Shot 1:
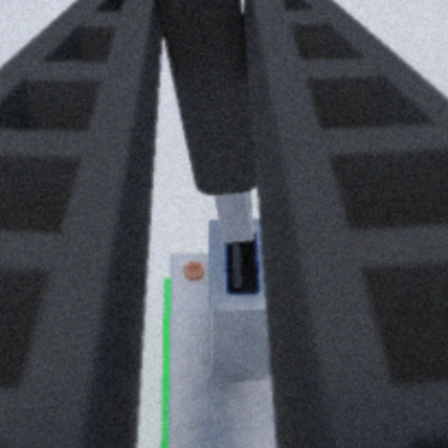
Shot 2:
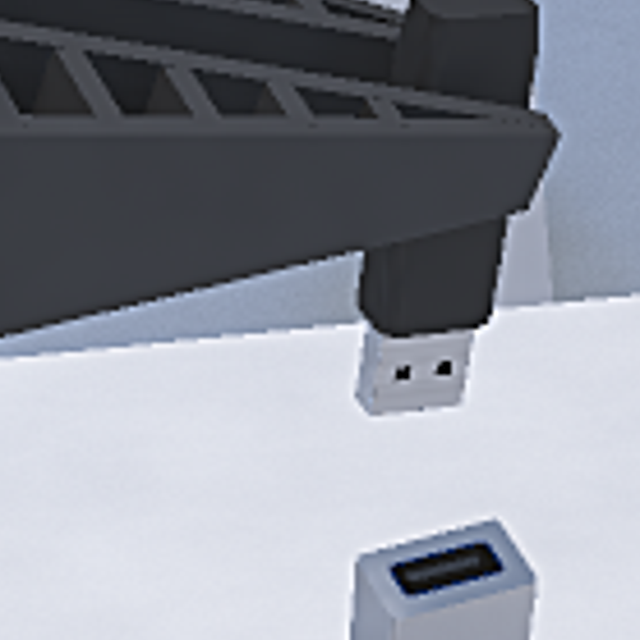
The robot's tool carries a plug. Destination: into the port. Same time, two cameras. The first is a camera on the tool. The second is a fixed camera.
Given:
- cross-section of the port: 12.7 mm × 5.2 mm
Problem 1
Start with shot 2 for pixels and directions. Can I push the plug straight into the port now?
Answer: Not yet. Tilt the plug's back end 4° left and 10° to the near side, pivoting on its tip. Move the plug 6.5 mm right and 1.5 mm to the far side. Then push it straight in.
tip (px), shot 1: (237, 211)
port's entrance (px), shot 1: (241, 262)
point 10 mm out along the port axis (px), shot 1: (243, 235)
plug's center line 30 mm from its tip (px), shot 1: (211, 60)
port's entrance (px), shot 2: (446, 568)
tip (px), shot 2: (408, 402)
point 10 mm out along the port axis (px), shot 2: (452, 509)
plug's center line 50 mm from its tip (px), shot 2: (471, 19)
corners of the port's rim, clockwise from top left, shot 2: (390, 567), (484, 542), (502, 570), (407, 595)
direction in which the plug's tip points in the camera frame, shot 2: [-0.11, 0.84, 0.54]
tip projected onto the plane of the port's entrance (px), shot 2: (392, 572)
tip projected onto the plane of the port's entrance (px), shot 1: (233, 293)
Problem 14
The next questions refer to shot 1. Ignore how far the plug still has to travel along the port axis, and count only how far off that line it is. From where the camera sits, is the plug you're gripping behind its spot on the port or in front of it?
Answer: In front
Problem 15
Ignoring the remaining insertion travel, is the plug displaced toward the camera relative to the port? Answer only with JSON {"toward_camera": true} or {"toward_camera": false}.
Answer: {"toward_camera": true}
